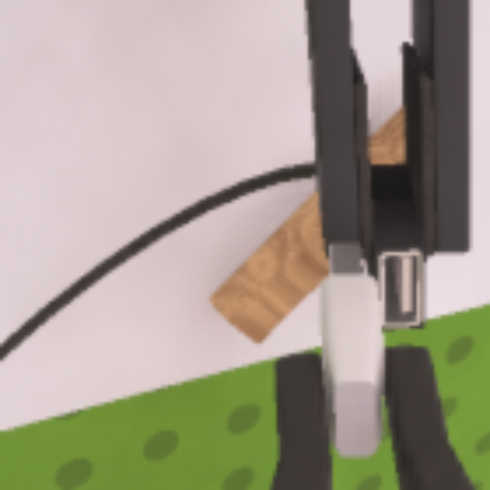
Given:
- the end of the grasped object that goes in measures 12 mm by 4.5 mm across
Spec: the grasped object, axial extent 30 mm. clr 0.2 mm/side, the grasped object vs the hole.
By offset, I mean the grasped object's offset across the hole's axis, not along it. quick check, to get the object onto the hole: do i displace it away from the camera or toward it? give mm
away from the camera, 4.6 mm

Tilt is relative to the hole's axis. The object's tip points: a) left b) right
b

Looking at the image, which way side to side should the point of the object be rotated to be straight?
Left

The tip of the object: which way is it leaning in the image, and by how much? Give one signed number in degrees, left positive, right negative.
-1.8°

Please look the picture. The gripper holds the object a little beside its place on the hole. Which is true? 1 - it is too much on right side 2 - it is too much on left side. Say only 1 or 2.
2

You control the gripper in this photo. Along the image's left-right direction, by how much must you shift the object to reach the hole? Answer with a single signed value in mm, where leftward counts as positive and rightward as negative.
-7.5 mm

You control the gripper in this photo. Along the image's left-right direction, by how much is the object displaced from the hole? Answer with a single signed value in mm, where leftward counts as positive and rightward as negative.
+7.5 mm
